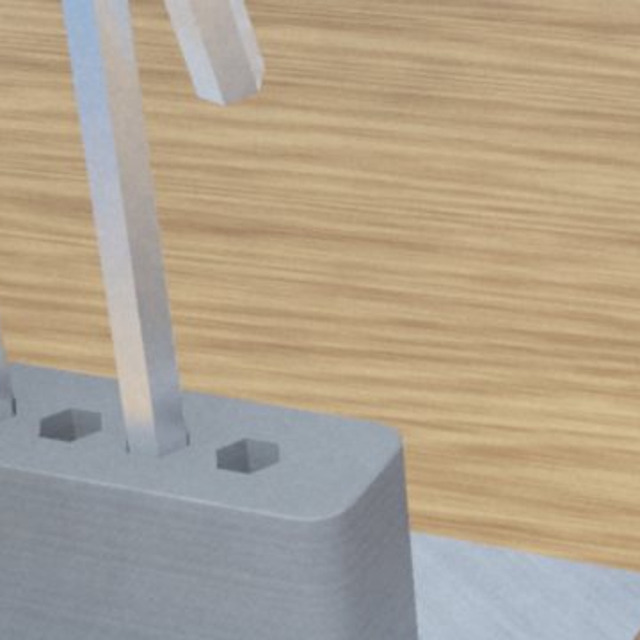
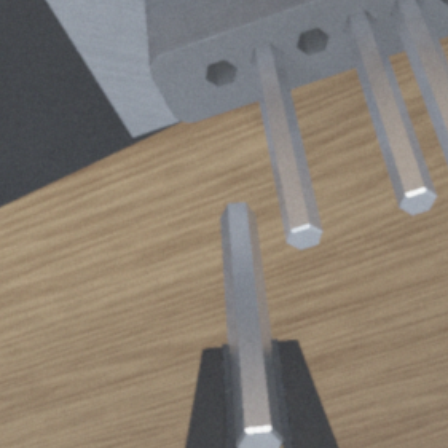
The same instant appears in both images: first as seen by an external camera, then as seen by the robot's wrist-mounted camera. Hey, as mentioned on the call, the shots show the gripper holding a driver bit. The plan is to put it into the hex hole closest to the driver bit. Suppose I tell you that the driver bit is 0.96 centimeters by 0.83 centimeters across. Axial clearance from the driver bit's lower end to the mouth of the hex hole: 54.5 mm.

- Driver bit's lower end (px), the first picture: [232, 85]
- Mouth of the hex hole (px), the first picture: [247, 455]
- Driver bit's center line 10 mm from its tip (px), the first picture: [211, 23]
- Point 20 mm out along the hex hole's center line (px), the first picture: [232, 330]
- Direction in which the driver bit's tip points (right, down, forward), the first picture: [0.20, 0.63, 0.75]
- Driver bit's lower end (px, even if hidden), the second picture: [237, 215]
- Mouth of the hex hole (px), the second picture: [221, 73]
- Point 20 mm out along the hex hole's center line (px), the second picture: [228, 117]
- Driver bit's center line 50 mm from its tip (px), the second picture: [249, 332]
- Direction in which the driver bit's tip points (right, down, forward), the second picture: [-0.10, -0.59, 0.80]
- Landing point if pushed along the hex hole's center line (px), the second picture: [218, 84]
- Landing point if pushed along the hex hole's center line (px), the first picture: [273, 446]
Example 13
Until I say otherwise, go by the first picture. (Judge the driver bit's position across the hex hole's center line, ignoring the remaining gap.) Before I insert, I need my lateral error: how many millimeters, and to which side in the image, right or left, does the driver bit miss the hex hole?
4 mm, right
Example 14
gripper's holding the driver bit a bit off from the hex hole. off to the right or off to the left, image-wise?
to the right
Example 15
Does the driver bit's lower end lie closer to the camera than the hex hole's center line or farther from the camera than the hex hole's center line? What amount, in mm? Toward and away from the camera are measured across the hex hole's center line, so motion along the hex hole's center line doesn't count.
Farther, 2 mm
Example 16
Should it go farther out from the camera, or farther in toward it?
Farther in toward the camera, 2 mm.
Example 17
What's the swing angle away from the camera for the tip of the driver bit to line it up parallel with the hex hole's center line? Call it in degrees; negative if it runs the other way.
-13
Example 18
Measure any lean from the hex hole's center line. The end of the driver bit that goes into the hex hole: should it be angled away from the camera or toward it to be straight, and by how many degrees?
Toward the camera, 13°
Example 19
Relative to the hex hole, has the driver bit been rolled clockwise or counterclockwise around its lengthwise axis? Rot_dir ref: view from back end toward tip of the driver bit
Clockwise
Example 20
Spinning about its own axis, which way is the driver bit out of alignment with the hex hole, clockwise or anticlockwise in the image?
It's out clockwise.
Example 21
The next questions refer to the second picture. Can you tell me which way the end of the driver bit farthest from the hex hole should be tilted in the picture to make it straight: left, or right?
Right
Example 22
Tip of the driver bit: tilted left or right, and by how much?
Right by 2°
